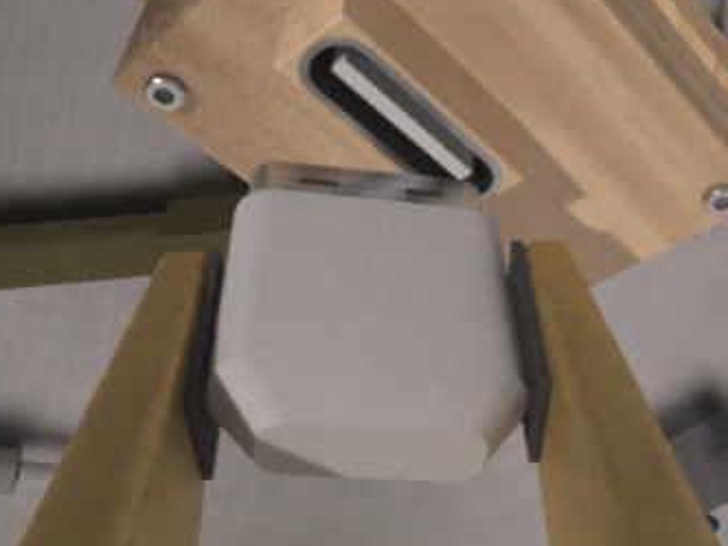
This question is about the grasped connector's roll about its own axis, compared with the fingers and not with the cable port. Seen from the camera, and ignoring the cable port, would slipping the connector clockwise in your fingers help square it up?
No
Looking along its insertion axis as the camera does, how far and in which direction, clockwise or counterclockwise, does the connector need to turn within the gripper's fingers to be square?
It needs to turn 9° counterclockwise in the fingers.
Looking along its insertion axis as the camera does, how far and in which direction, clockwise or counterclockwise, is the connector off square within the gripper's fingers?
It's 9° clockwise off square in the fingers.
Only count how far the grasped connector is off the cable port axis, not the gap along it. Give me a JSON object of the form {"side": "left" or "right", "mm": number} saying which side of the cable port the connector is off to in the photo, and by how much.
{"side": "left", "mm": 4}
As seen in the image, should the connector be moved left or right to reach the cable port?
Right
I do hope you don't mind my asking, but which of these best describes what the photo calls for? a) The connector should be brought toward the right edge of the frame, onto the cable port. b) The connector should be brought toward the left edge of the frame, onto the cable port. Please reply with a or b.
a
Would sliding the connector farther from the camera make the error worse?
Yes
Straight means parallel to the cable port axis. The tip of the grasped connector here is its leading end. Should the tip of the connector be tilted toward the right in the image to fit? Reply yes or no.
yes
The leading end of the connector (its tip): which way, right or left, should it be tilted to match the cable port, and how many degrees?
Right, 5°
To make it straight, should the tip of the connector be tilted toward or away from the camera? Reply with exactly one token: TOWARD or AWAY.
TOWARD
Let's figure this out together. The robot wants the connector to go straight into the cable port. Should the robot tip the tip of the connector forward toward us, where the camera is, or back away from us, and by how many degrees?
Forward toward us, 6 degrees.
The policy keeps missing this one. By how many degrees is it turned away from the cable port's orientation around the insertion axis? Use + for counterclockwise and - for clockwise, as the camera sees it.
38°
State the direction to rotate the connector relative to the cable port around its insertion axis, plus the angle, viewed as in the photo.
clockwise, 38°
